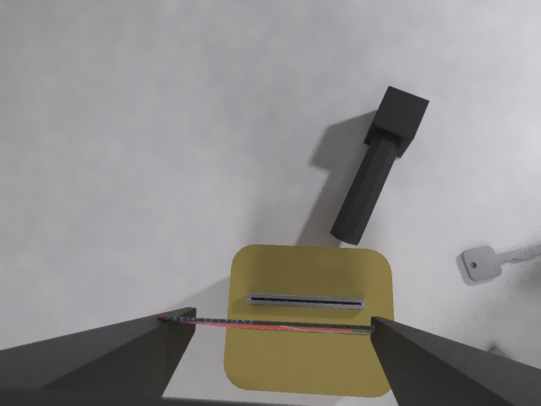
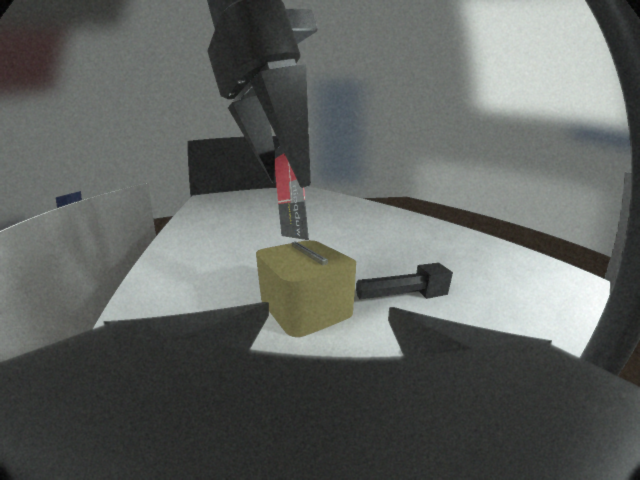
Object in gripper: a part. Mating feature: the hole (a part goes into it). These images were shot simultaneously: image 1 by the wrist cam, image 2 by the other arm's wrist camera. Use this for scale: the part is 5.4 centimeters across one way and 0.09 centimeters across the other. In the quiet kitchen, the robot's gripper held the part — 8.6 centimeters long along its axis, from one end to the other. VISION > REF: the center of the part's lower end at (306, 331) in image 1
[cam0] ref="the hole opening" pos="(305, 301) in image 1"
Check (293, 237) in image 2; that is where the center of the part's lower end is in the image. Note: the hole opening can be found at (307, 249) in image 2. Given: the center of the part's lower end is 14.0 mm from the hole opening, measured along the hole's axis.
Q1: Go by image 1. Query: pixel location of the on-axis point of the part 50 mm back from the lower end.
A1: (285, 327)
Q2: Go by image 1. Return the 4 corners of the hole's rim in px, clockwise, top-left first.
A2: (253, 297), (358, 302), (359, 305), (252, 300)
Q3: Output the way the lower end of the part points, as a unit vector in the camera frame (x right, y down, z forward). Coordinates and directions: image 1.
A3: [0.22, 0.33, 0.92]
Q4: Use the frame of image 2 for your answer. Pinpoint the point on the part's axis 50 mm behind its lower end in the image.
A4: (288, 181)
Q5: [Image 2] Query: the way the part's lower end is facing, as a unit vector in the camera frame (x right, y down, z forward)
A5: [0.09, 0.99, 0.14]
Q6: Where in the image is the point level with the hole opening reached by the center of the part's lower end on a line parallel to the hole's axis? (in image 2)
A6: (294, 252)
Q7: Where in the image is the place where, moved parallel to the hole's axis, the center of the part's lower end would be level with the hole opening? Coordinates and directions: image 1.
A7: (304, 331)
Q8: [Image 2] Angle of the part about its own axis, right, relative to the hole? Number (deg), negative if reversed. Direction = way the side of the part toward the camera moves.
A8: 0.0
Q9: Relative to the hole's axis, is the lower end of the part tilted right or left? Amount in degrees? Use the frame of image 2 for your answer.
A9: right, 4.0 deg
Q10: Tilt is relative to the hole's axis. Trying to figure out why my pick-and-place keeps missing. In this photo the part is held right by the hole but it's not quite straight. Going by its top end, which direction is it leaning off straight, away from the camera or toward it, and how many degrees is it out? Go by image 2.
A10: Away from the camera, 9.9°
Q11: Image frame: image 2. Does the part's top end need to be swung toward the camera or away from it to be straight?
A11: The top end needs to be swung toward the camera.
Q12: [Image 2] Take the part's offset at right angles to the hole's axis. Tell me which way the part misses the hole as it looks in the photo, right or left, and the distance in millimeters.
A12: Left, 12.6 millimeters
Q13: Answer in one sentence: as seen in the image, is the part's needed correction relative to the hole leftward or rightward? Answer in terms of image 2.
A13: Its needed correction is rightward.
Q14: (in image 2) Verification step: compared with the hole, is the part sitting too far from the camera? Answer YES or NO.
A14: NO
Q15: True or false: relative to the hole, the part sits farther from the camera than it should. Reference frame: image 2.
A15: False
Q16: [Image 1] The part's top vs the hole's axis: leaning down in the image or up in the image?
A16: up
